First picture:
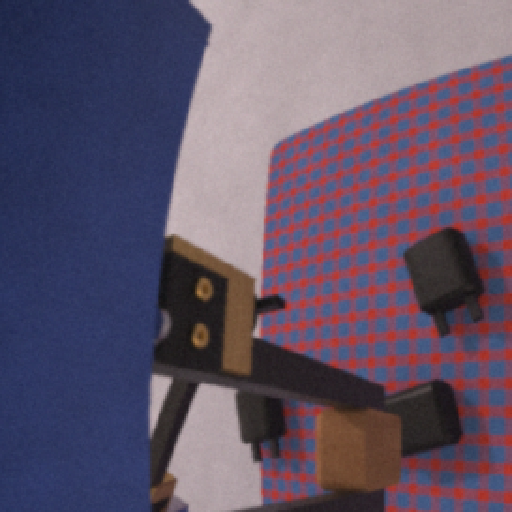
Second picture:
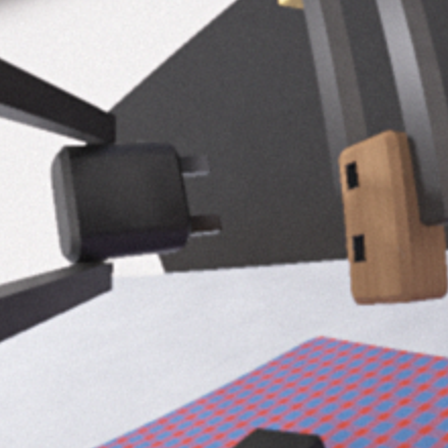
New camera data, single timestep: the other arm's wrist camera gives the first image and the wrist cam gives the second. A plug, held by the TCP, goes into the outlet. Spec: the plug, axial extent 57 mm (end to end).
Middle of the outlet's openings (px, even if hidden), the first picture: (336, 434)
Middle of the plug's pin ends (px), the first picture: (266, 292)
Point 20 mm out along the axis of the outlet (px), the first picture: (286, 434)
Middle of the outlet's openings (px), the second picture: (355, 211)
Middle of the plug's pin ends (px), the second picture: (213, 193)
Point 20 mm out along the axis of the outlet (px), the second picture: (300, 210)
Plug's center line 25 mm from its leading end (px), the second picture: (149, 198)
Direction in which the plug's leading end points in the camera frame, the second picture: [0.91, -0.09, 0.40]
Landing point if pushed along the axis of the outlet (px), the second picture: (266, 195)
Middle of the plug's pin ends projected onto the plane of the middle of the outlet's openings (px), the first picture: (323, 285)
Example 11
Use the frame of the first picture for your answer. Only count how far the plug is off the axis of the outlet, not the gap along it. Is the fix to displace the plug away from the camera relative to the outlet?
Yes
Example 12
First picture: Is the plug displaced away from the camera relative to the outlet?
No
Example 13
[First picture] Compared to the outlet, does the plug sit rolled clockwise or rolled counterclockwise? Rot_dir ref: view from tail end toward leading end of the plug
Counterclockwise
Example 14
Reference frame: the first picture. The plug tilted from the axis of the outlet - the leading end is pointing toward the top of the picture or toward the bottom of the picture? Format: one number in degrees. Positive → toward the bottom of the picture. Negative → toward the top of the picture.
-4
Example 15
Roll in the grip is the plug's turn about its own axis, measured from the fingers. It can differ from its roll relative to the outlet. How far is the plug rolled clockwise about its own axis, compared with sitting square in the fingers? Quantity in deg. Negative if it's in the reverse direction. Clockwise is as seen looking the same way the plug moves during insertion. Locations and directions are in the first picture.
-15
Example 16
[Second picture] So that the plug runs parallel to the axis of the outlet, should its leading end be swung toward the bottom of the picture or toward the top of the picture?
Down
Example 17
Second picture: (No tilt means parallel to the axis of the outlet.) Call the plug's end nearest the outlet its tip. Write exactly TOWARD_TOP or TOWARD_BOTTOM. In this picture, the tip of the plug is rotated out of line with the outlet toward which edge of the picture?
TOWARD_TOP
